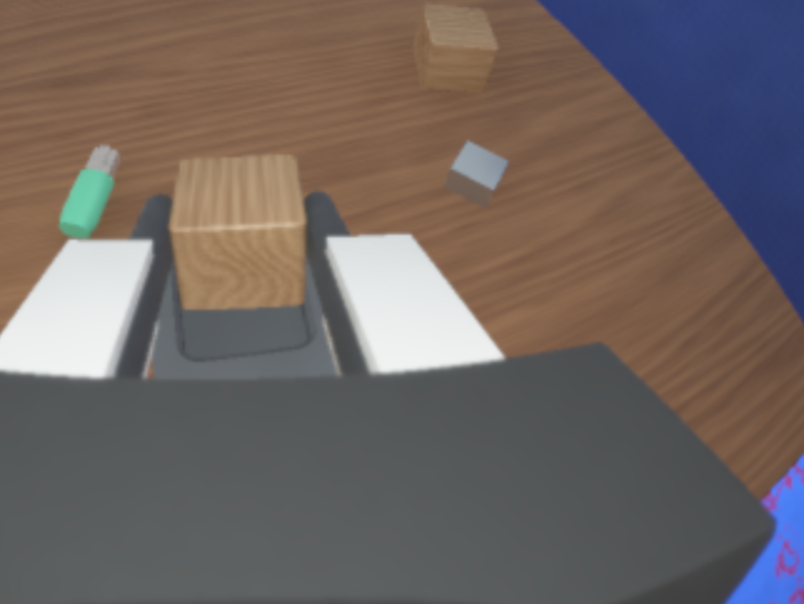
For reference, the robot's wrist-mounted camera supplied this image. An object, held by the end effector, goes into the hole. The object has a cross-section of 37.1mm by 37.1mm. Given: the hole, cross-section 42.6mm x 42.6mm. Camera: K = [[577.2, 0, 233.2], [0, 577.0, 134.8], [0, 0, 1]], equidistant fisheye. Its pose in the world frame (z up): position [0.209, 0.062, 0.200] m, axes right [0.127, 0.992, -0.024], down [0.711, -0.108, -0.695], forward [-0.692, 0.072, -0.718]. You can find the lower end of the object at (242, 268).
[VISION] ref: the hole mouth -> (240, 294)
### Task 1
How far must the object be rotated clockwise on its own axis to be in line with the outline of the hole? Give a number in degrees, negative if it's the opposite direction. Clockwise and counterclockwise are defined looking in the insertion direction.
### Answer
-7
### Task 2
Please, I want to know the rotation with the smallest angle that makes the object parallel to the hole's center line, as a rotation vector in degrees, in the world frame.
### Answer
[0, 18, 0]
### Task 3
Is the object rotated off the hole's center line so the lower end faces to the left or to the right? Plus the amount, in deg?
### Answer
2° right
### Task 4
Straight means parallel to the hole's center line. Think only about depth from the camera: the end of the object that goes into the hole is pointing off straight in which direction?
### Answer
Toward the camera
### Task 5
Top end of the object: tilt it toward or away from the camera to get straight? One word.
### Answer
toward
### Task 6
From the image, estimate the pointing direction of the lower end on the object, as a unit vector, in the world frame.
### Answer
[0.30, 0.00, -0.95]
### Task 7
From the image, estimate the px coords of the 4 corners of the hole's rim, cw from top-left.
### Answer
(174, 250), (290, 236), (313, 341), (183, 358)
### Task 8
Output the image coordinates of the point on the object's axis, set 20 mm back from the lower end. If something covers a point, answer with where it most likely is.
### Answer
(239, 219)
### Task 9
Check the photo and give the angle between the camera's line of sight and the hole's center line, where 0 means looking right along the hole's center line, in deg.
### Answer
28
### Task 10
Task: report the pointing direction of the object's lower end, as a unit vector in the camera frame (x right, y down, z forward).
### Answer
[0.06, 0.88, 0.48]
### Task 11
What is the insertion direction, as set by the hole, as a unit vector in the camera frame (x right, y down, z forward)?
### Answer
[0.02, 0.70, 0.72]
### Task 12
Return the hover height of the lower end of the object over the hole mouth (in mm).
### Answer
16
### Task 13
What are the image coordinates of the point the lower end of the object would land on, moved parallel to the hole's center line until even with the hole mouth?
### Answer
(243, 292)
